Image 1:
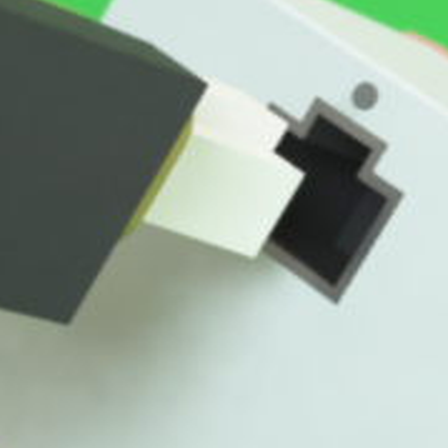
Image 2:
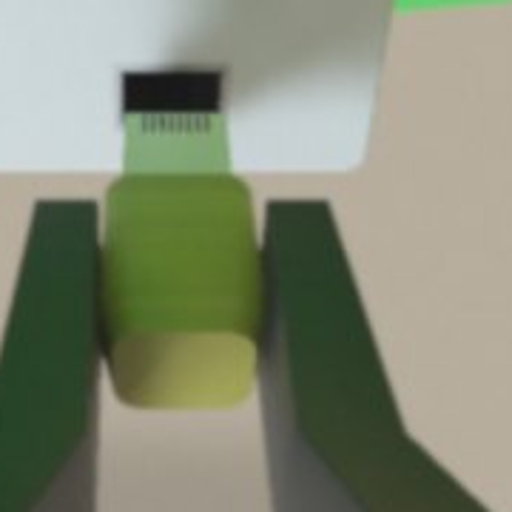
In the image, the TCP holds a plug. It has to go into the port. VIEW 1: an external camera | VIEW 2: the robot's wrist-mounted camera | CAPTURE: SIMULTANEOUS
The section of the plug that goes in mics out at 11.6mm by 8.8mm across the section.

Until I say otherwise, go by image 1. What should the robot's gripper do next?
It's lined up and straight, so push it straight in.
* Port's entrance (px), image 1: [303, 201]
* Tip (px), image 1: [225, 176]
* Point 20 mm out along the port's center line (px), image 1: [136, 141]
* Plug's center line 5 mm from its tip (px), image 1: [183, 161]
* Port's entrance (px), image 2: [170, 97]
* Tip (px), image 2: [174, 137]
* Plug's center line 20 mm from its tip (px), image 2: [178, 247]
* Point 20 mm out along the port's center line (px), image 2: [174, 195]
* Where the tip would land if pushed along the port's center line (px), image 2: [172, 95]
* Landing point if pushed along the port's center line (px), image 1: [299, 203]
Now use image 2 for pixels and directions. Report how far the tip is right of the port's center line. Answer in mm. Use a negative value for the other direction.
0
